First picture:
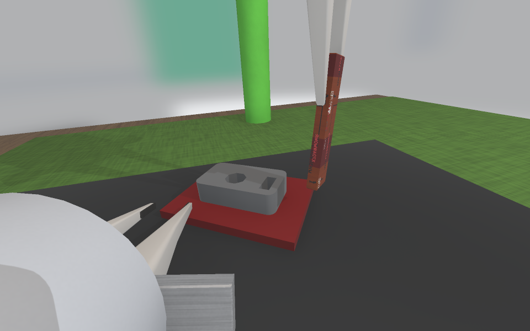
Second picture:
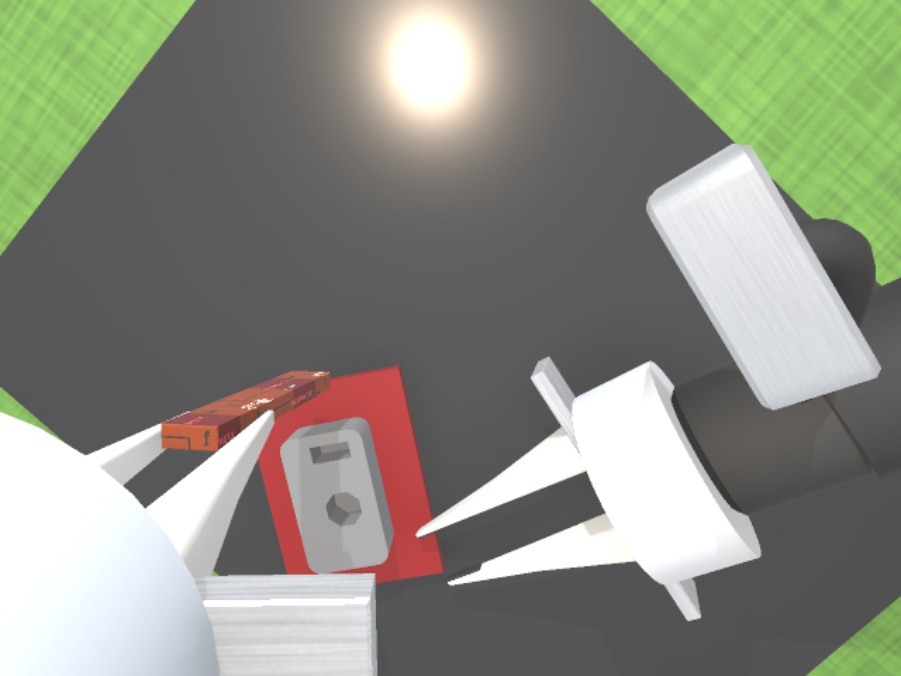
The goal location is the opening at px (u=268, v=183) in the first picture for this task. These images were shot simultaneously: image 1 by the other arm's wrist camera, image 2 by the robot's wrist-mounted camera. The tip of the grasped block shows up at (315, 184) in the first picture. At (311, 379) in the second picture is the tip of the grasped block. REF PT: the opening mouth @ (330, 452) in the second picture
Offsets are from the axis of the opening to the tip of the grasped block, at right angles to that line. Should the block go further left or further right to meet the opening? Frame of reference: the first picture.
left

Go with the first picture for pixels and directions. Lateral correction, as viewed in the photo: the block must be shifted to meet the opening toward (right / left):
Left

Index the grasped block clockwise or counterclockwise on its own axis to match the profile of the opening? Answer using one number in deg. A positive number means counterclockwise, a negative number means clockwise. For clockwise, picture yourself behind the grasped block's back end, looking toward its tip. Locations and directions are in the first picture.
12

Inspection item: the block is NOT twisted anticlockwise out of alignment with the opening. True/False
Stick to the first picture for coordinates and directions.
True

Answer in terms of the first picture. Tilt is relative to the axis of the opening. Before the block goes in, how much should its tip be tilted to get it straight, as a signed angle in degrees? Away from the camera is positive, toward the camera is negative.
+5°

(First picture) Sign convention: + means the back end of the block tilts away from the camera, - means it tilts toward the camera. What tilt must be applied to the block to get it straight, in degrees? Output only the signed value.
-5

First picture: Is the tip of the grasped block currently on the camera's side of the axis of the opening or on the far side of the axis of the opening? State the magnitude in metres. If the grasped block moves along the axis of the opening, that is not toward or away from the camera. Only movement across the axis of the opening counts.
0.0104 m to the camera's side

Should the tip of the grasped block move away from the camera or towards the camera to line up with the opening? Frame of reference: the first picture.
Away

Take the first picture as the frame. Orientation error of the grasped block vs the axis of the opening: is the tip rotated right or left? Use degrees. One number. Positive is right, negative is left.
-5
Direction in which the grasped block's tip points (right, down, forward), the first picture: [-0.05, 0.93, 0.36]
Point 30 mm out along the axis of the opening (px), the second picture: (309, 481)
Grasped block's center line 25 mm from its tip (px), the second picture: (284, 392)
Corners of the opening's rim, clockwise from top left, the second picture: (309, 448), (347, 441), (351, 457), (313, 464)
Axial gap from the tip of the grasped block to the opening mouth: 0.0055 m
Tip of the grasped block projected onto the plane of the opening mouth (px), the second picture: (315, 376)
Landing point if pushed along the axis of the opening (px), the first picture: (315, 191)
